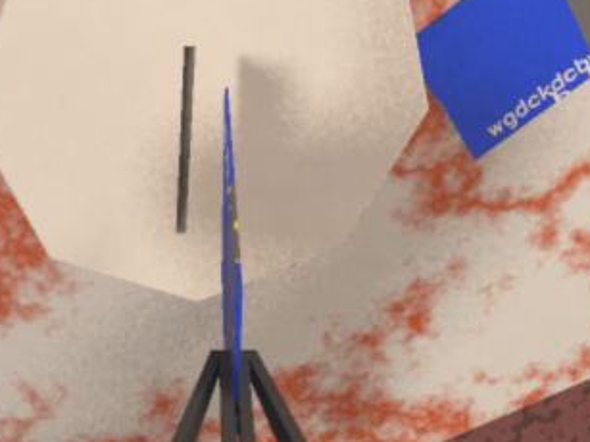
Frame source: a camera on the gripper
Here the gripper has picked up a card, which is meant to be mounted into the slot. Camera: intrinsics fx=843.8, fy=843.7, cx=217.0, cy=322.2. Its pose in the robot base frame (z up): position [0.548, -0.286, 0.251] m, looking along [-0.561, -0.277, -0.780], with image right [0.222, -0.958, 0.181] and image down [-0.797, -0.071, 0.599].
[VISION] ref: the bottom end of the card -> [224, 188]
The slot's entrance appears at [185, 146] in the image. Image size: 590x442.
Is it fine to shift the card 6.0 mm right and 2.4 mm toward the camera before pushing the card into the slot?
No. That move goes the wrong way. Tilt the card's back end 9° right and 4° away from the camera, pivoting on its tip. Turn it 3° clockwise, as seen from its back end. Move the card 6.0 mm left and 2.4 mm toward the camera. Then guide it straight in.
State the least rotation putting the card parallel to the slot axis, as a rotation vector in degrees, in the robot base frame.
[9, 1, 0]
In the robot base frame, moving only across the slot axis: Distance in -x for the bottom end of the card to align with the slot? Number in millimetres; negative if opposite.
1.0
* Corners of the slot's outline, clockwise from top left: [183, 46], [195, 46], [185, 233], [175, 233]
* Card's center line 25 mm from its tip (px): [226, 238]
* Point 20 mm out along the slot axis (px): [196, 180]
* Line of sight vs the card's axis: 28°
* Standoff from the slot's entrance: 24.9 mm
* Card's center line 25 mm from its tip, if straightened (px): [244, 239]
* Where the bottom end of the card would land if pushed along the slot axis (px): [207, 146]
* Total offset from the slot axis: 6.5 mm
